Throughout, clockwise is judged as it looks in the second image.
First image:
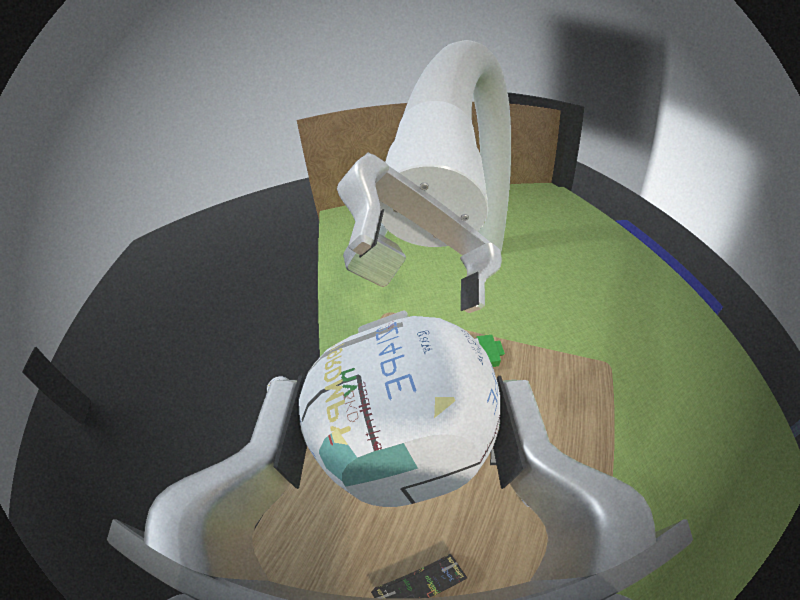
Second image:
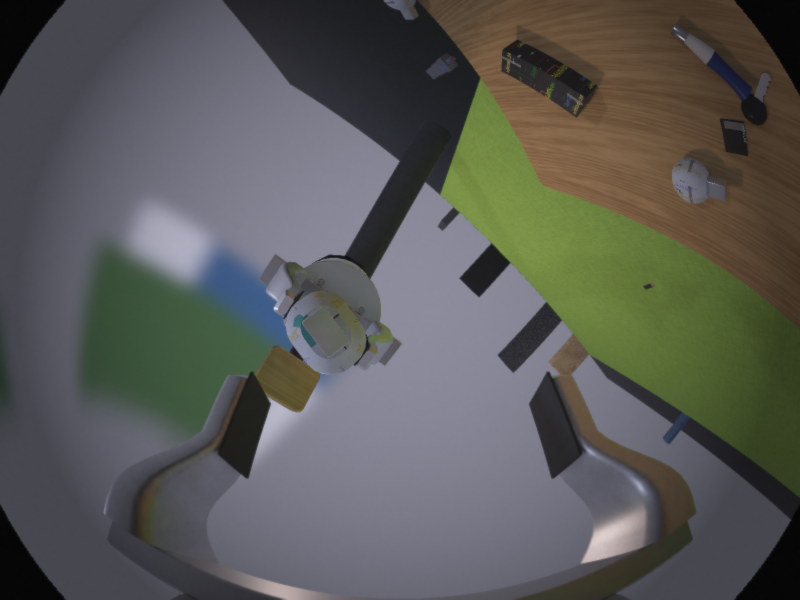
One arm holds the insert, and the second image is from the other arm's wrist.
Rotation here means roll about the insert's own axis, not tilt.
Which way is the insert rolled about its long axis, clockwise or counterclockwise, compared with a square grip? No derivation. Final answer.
clockwise
